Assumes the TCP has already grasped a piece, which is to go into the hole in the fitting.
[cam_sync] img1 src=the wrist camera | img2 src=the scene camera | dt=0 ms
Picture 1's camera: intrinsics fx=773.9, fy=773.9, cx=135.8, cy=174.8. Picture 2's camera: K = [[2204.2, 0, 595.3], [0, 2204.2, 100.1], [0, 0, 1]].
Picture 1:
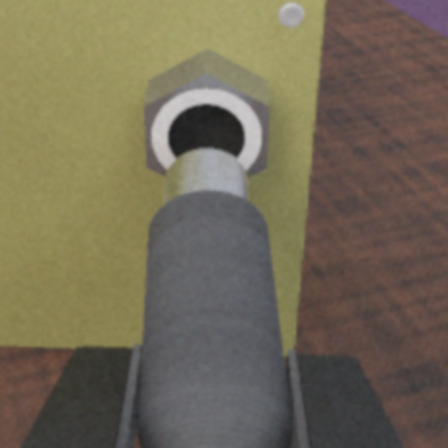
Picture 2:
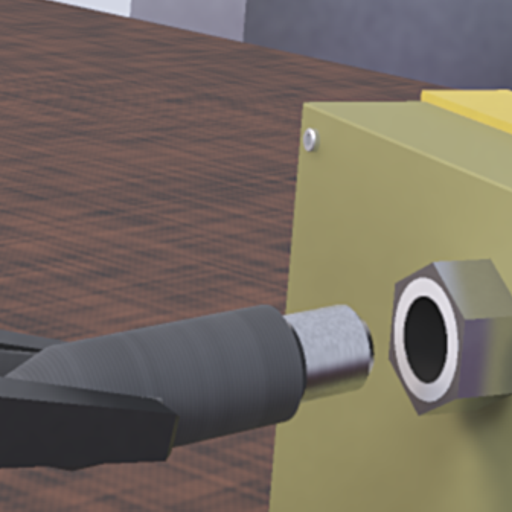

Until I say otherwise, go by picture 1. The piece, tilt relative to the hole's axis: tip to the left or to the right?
left
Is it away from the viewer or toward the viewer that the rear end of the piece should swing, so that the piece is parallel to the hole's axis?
toward
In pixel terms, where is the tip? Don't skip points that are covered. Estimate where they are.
x=205, y=174
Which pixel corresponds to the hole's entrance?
x=206, y=138
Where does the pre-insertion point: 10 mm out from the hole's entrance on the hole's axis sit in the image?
x=205, y=169
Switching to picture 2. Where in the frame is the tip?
x=358, y=345
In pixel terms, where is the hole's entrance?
x=425, y=339
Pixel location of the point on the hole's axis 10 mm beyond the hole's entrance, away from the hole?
x=366, y=344
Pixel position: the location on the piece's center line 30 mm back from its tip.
x=170, y=385
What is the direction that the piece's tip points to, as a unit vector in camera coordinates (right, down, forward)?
[0.80, -0.12, 0.59]
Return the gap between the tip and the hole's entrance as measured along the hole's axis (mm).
11 mm
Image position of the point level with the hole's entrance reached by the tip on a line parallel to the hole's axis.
x=425, y=339
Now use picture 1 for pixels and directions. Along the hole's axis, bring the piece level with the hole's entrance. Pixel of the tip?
x=206, y=138
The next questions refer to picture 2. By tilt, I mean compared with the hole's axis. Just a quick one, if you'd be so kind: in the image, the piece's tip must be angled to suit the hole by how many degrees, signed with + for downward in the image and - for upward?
+7°
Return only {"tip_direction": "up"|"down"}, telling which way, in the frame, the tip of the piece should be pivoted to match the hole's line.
{"tip_direction": "down"}
